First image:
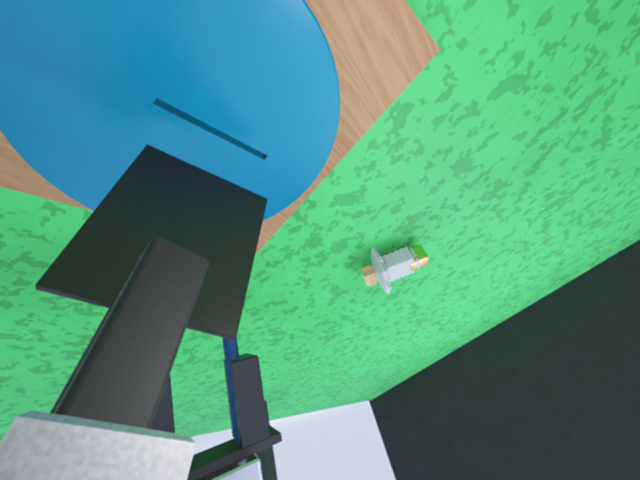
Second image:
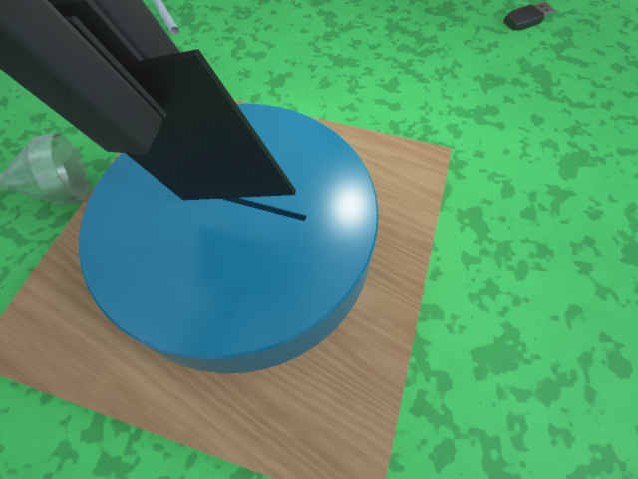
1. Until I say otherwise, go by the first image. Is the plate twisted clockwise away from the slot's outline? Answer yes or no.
No
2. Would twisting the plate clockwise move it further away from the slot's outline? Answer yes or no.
No
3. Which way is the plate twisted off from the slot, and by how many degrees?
Counterclockwise, 9.4°
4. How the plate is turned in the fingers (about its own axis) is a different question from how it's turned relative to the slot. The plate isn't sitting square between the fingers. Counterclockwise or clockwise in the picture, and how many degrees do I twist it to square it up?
Clockwise, 9.4°
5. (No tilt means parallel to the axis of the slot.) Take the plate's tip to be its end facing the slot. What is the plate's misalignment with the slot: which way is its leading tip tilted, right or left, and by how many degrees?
Right, 17.3 degrees
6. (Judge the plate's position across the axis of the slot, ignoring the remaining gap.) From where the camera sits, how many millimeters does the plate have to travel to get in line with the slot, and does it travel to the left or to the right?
3.6 mm, to the right
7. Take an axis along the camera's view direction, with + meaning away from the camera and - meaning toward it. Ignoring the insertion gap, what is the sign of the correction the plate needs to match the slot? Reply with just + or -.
-
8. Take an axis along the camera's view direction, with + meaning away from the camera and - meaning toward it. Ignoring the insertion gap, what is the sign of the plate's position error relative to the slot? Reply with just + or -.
+
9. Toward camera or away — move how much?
7.5 mm toward the camera.
